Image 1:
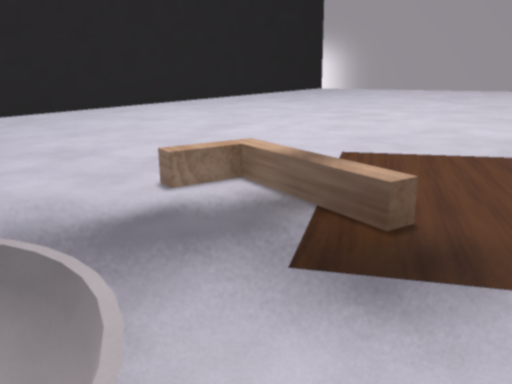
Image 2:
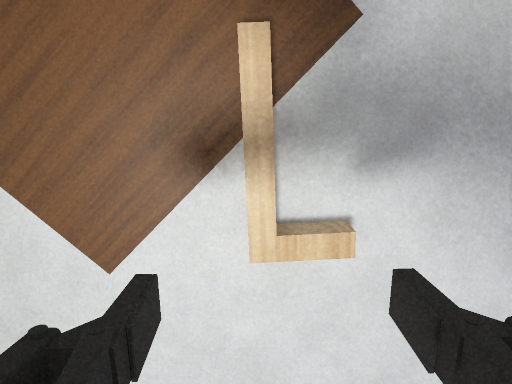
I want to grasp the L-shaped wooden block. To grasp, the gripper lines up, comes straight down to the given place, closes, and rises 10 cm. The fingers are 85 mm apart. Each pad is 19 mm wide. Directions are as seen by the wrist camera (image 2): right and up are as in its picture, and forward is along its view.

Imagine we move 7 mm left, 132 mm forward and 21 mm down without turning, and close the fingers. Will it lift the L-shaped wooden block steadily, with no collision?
No.

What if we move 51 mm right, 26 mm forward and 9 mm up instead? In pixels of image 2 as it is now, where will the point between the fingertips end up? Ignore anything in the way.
[388, 256]

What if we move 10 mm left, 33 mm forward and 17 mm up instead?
[249, 237]

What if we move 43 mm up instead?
[275, 177]

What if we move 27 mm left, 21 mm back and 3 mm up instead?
[193, 301]
